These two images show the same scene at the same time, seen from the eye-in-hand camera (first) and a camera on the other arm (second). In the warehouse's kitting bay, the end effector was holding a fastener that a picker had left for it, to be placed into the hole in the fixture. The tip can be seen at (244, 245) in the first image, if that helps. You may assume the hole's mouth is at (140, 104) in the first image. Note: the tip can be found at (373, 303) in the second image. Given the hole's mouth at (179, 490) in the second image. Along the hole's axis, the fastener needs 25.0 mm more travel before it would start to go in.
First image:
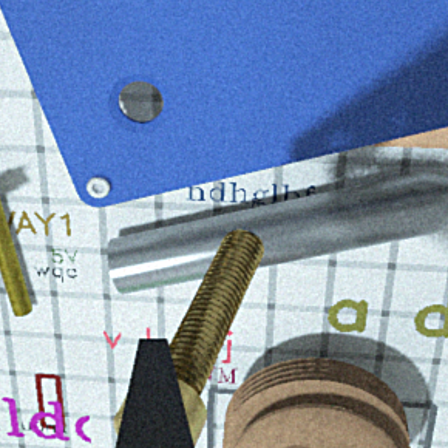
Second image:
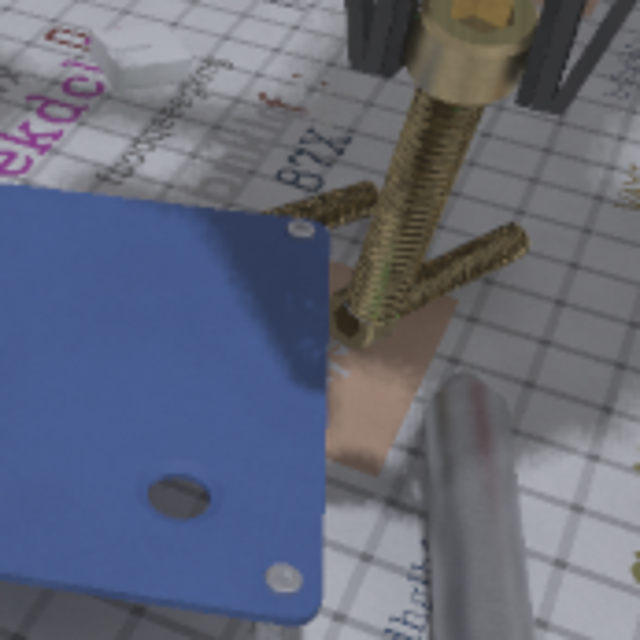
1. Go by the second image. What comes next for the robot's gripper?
Swing the fastener's back end 14° away from the camera, pivoting on its tip. Shift the fastener 20.1 mm left and 18.6 mm toward the camera. Then guide it straight in.
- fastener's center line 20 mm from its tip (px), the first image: (211, 314)
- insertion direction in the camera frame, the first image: [0.15, -0.52, 0.84]
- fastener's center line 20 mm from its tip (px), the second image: (411, 201)
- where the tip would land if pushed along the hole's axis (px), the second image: (335, 435)
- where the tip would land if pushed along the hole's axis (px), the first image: (249, 180)
